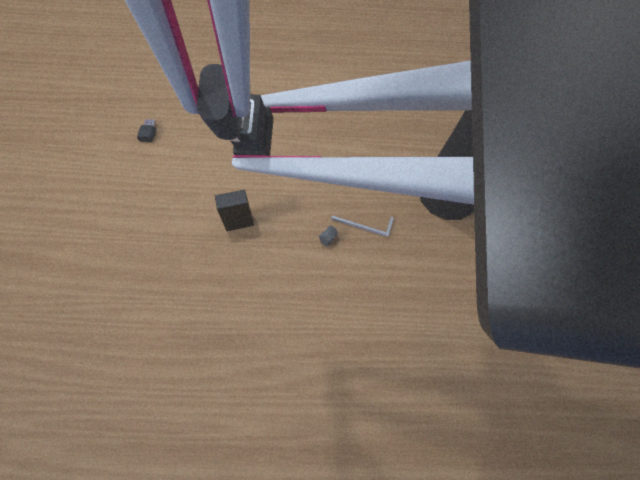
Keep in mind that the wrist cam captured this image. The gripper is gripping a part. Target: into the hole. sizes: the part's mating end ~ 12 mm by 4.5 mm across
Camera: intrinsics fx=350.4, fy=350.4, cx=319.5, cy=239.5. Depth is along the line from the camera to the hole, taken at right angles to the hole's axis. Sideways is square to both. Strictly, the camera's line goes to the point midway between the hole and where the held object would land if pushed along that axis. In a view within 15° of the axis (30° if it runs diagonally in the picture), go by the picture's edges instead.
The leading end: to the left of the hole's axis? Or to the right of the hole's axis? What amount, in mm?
left, 5.0 mm
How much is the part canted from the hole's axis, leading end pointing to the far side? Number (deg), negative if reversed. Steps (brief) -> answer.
If it were straight, the part would be seen about 28° from end-on
It's seen about 23° from end-on
Its tail end leans 28 - 23 = 5° to the near side, so its leading end points to the far side
=> 5
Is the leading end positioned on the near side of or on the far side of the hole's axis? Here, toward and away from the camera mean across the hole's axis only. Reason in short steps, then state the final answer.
Leading end at (235, 126), hole at (244, 116)
Gap along the axis ≈ 0.7 mm
Pushed straight in, it lands at (236, 127)
Its miss has a component of 6.4 px to the near side
Scale that way ≈ 2.33 px/mm
Offset = 6.4 / 2.33 = 2.7 mm
=> near side
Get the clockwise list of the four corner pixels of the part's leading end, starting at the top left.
(231, 111), (242, 112), (240, 142), (228, 140)
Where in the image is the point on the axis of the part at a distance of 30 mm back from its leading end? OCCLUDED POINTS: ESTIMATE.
(214, 93)
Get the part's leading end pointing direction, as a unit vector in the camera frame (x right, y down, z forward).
[-0.02, 0.03, 1.00]
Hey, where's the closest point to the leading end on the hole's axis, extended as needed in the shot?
(243, 115)
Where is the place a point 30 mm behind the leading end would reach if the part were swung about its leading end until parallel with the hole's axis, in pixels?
(210, 85)
